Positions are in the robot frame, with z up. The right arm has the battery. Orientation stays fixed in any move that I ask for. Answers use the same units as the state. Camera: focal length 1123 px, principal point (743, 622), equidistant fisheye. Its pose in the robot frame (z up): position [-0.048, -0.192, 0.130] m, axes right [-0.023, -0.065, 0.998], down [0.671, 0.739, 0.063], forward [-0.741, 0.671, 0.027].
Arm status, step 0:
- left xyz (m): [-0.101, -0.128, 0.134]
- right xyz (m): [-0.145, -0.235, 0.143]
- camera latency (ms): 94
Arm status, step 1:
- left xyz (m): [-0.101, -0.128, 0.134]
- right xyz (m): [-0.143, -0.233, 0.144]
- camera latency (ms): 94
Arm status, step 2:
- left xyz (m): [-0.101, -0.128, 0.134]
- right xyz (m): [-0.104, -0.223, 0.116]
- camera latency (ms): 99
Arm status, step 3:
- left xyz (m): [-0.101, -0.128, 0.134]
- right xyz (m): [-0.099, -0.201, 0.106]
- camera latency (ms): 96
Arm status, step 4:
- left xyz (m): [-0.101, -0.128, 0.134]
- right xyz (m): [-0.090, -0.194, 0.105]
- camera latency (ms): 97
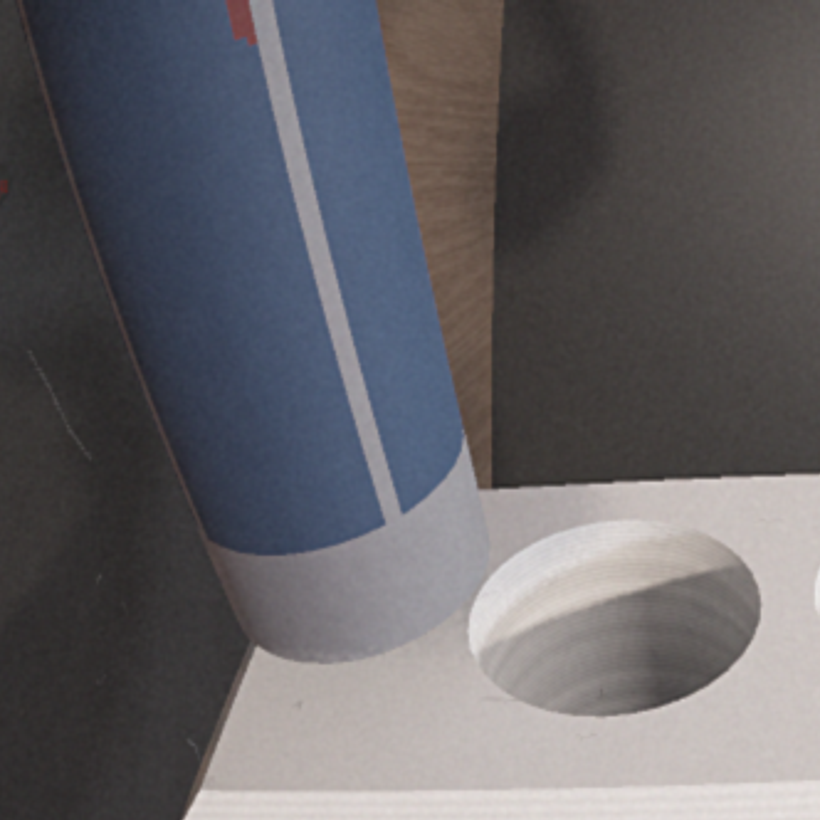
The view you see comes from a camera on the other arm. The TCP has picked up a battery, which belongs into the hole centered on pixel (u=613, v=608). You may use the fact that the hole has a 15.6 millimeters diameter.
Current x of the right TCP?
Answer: -0.090
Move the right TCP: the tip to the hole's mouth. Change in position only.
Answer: [0.000, 0.001, 0.014]
